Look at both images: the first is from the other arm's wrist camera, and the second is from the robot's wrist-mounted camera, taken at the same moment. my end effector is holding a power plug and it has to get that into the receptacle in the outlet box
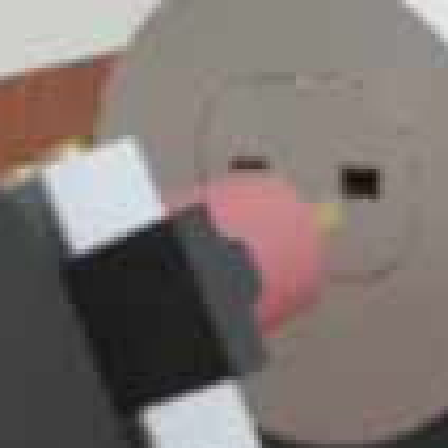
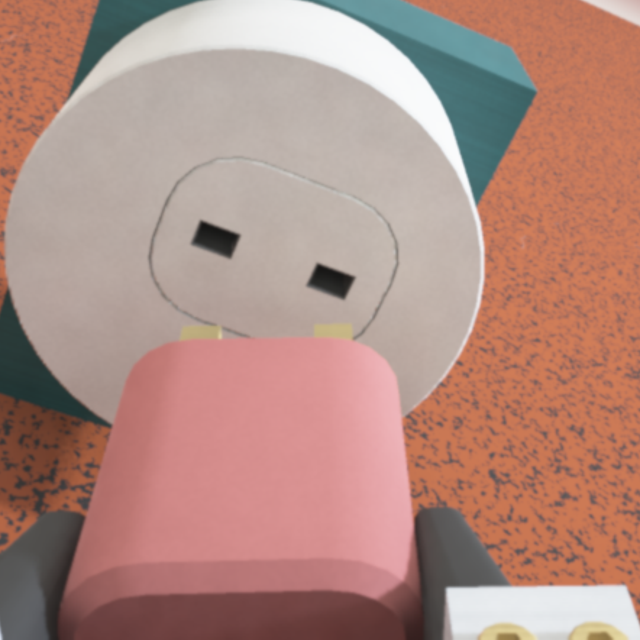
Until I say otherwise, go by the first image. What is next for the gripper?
Tilt the power plug's rear end 2.4° toward the top of the picture, pivoting on its tip. Roll it 23.0° clockwise, as seen from its rear end. Shift the power plug 7 mm toward the top of the picture. Then push it straight in.
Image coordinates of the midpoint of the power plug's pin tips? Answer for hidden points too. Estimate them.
[274, 233]
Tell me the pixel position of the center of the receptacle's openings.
[303, 178]
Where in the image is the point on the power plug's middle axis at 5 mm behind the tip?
[257, 242]
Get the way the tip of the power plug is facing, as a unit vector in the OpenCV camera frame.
[0.60, -0.25, 0.76]
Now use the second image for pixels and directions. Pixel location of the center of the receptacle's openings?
[273, 260]
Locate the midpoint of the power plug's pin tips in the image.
[268, 333]
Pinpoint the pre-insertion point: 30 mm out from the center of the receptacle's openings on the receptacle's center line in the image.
[261, 356]
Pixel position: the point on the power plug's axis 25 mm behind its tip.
[259, 432]
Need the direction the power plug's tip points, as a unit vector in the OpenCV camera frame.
[-0.04, -0.46, 0.89]
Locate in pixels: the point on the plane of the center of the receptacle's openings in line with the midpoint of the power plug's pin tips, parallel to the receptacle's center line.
[272, 293]
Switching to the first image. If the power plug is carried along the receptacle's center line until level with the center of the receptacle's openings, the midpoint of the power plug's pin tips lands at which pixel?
[317, 216]
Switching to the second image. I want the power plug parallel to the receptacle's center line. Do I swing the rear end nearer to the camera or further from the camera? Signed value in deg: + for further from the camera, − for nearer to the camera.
-2.3
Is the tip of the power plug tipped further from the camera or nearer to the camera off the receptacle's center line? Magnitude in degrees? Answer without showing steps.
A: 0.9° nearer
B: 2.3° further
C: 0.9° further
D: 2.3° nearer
D
